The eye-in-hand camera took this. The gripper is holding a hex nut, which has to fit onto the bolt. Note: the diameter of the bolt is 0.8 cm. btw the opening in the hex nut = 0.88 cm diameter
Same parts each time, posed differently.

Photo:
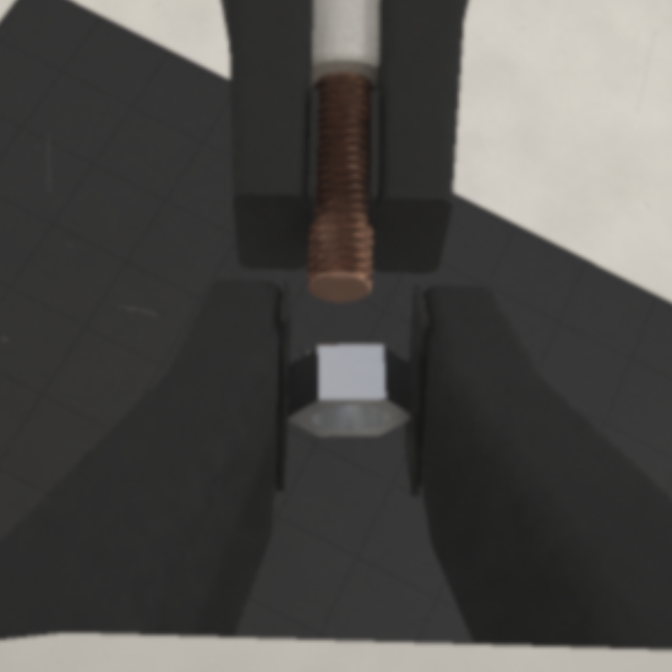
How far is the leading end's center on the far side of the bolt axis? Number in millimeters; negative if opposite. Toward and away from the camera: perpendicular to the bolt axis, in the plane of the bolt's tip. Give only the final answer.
0

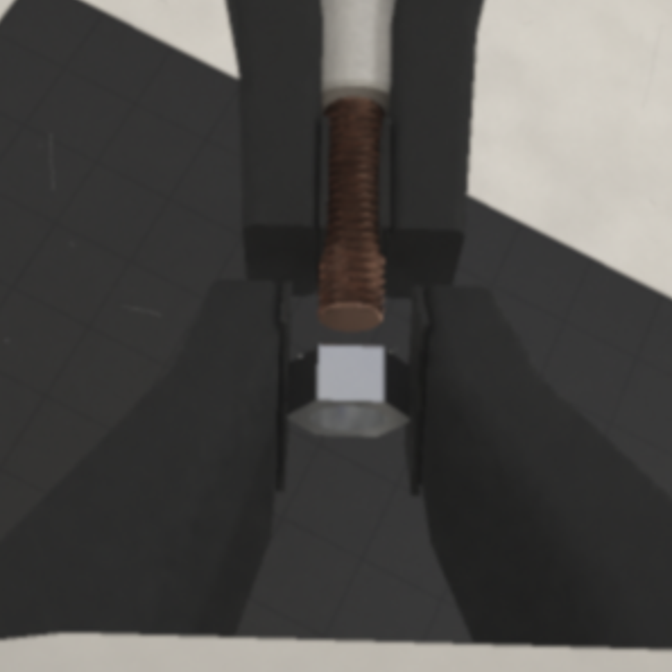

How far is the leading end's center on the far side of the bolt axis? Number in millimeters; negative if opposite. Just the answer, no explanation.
0

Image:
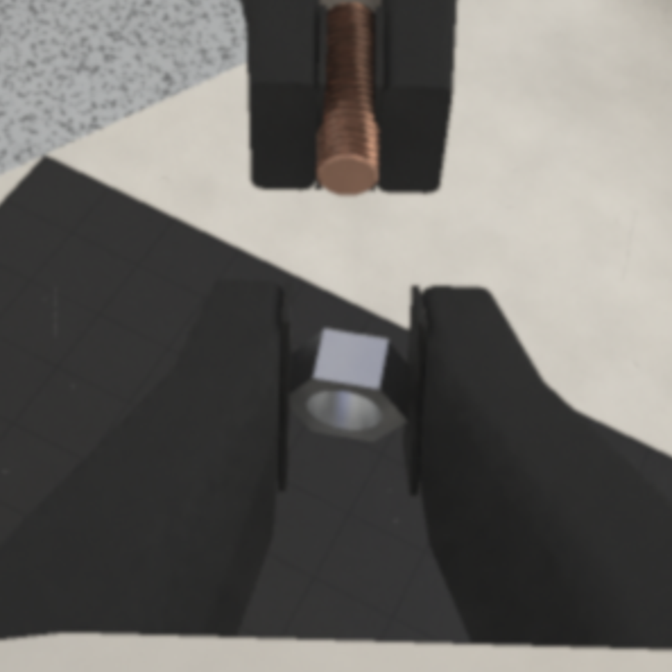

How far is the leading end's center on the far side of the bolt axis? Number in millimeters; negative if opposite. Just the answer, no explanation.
2

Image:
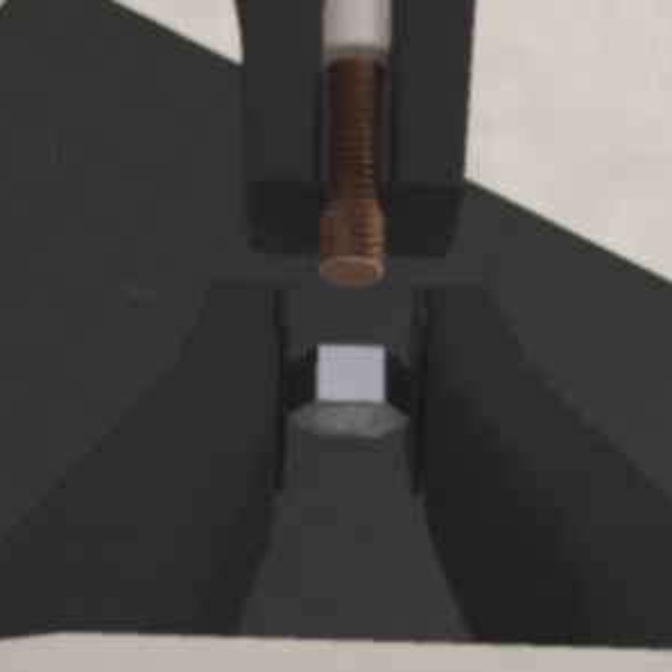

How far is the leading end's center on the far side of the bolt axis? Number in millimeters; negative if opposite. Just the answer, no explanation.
0

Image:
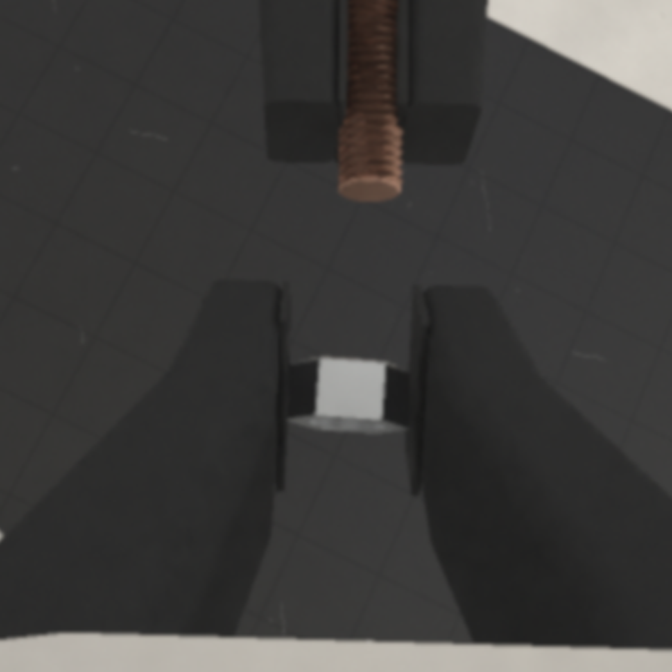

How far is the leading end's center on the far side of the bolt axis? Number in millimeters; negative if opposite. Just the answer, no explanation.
-2

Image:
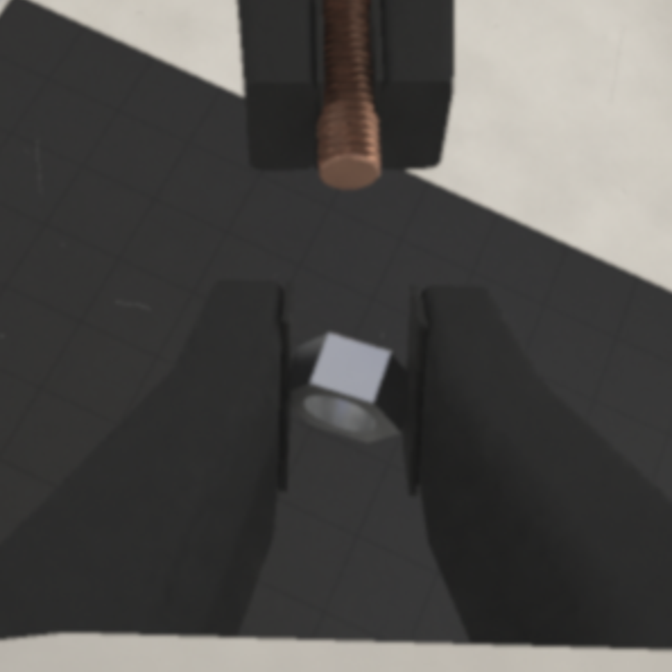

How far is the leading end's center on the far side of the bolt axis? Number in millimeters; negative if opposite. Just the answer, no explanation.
-2

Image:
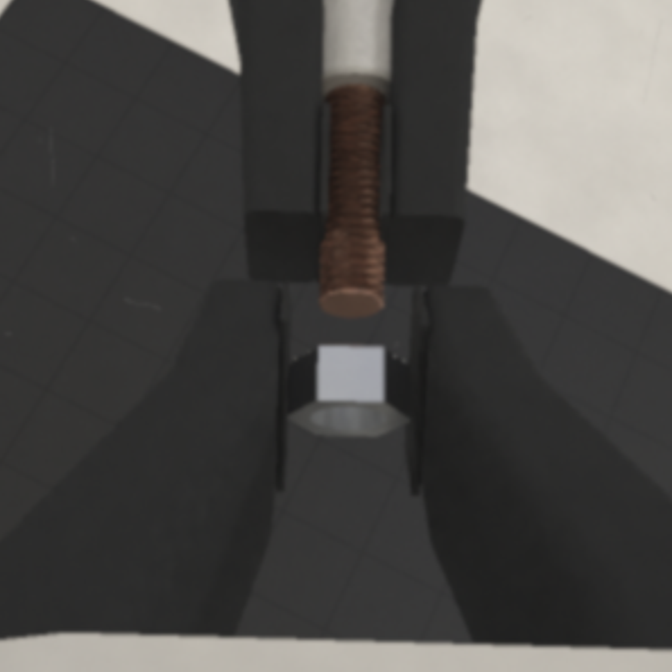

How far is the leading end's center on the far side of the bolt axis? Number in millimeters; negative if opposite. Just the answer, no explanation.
0

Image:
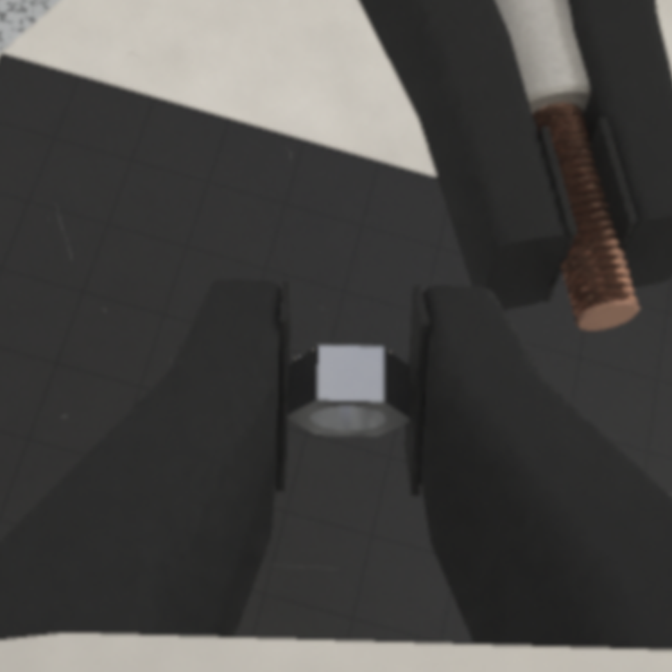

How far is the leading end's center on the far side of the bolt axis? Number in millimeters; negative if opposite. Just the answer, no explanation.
-10
